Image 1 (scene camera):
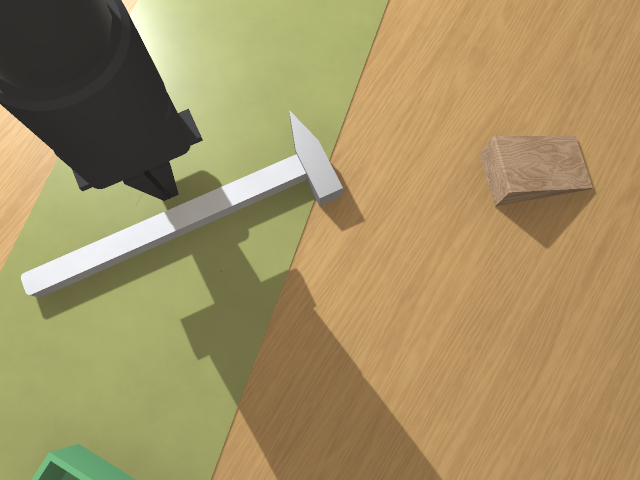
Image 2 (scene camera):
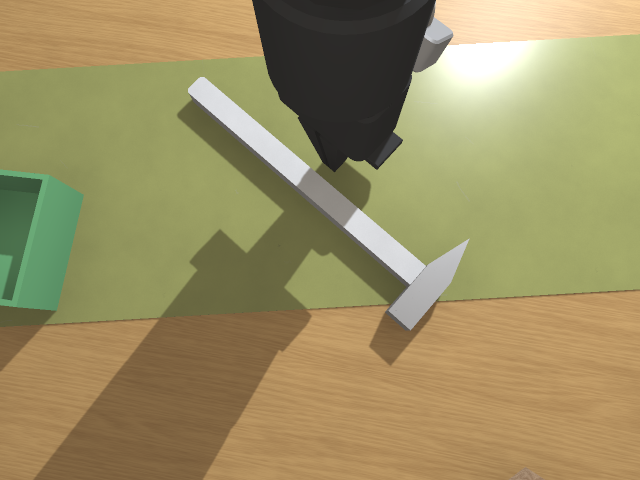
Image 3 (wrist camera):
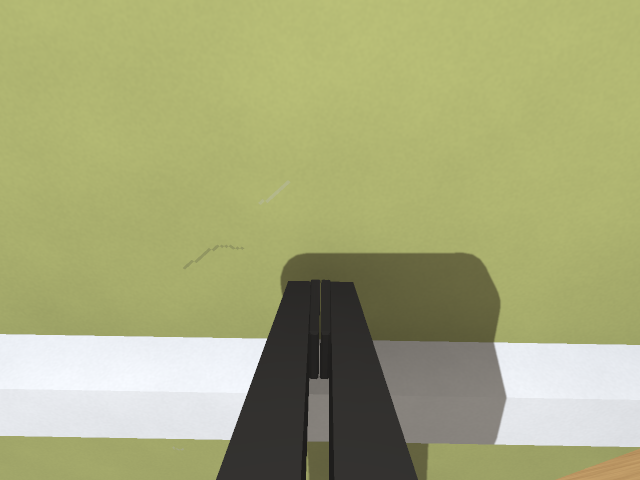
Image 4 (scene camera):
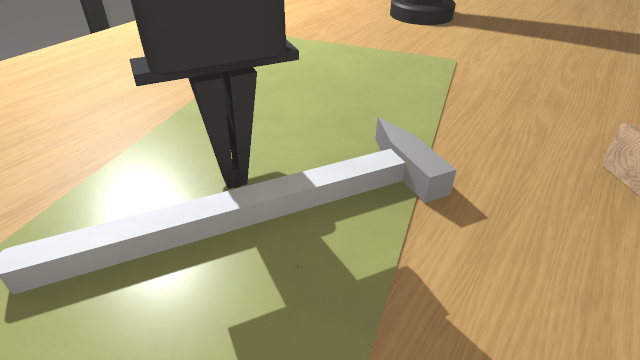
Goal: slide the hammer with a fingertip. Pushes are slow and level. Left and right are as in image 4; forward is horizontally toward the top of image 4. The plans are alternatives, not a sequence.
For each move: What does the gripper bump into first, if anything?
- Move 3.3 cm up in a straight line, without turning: Nothing
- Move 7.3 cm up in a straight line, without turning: Nothing
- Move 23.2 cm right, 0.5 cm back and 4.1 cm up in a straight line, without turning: The hammer
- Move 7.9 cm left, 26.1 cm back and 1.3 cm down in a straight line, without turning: The hammer
